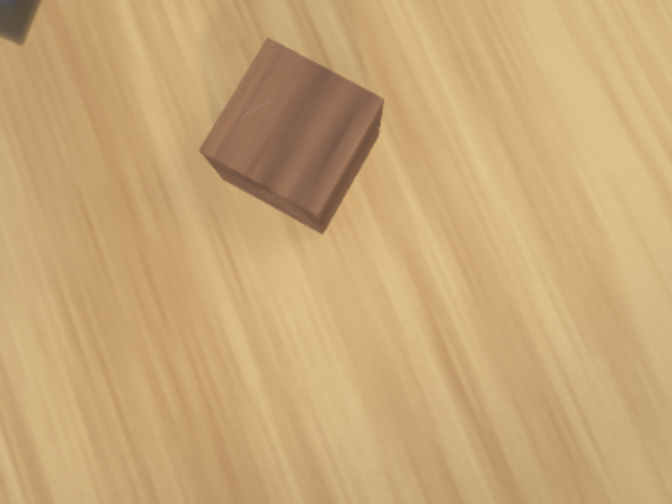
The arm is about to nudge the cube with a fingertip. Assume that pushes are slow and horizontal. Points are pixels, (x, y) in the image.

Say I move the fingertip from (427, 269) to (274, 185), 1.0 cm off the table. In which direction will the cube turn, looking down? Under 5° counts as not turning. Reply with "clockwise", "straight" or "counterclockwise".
clockwise
